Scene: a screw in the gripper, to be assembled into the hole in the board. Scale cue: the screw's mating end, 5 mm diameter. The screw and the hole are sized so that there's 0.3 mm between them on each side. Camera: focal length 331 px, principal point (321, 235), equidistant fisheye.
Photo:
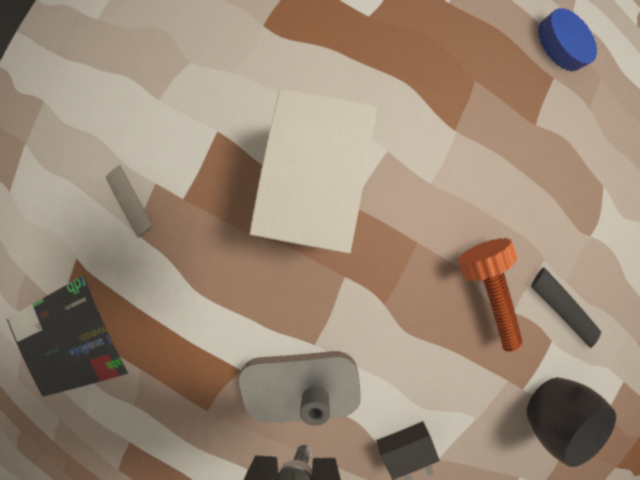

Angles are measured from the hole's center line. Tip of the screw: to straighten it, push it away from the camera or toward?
Toward

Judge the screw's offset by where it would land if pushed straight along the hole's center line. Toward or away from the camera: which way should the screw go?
Away from the camera

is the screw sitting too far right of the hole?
no

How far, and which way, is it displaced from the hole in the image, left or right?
3.1 mm left

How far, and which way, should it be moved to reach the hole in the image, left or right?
3.1 mm right

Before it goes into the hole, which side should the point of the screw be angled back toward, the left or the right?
It should be angled back toward the left.

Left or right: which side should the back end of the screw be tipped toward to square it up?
Right
